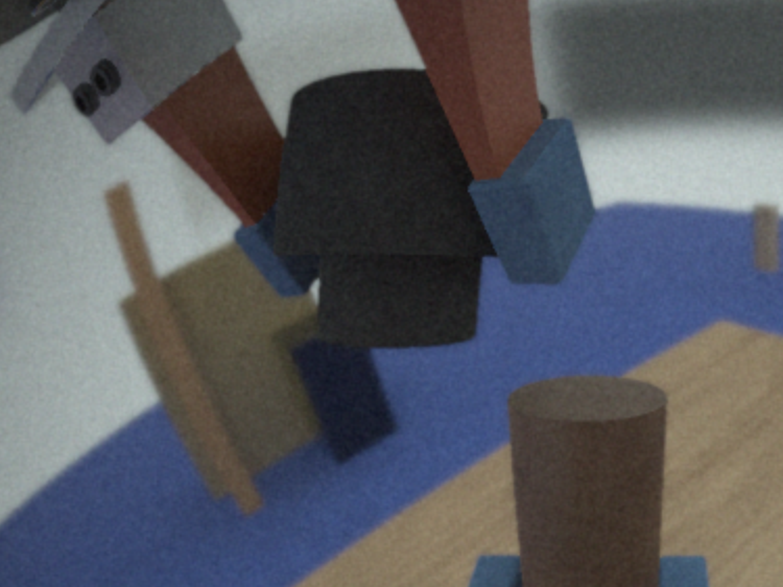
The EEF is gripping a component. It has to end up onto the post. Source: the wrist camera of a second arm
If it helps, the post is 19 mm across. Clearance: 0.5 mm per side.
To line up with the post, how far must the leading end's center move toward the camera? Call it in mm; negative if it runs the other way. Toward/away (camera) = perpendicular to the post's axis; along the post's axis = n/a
19.7
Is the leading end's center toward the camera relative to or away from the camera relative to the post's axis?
Away
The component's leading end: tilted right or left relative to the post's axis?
Left
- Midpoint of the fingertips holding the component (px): (416, 253)
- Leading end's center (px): (396, 334)
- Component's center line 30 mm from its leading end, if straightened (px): (389, 130)
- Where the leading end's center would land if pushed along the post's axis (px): (400, 373)
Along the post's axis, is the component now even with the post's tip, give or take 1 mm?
No
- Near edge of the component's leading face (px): (384, 349)
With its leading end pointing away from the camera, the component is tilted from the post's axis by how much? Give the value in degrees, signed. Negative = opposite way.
-1
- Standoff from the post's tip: 5.8 mm
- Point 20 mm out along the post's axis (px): (588, 224)
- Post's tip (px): (587, 394)
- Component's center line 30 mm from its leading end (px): (415, 130)
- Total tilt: 7°
